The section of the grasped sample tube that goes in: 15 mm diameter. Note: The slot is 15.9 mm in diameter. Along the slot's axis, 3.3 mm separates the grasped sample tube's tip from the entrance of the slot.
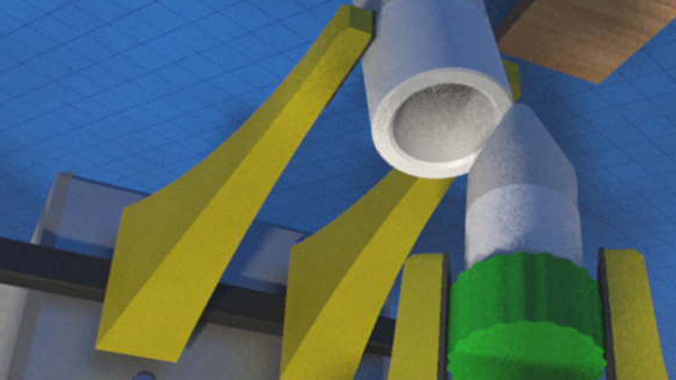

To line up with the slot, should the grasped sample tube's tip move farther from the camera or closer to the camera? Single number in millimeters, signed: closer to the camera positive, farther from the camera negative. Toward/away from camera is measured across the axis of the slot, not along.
-1.9
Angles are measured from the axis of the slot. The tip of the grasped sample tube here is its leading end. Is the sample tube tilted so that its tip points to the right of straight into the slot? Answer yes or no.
yes
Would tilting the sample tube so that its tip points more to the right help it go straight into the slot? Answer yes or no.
no
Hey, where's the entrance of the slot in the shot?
(445, 127)
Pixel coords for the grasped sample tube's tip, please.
(519, 113)
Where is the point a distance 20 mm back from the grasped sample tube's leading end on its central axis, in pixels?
(522, 217)
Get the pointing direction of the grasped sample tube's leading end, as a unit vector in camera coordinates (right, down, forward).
[0.00, -0.73, 0.68]
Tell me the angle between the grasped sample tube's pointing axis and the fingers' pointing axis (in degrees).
0
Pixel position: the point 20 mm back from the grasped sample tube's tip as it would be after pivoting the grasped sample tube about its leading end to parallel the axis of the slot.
(550, 210)
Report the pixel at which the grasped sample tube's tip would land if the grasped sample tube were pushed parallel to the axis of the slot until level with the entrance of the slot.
(515, 98)
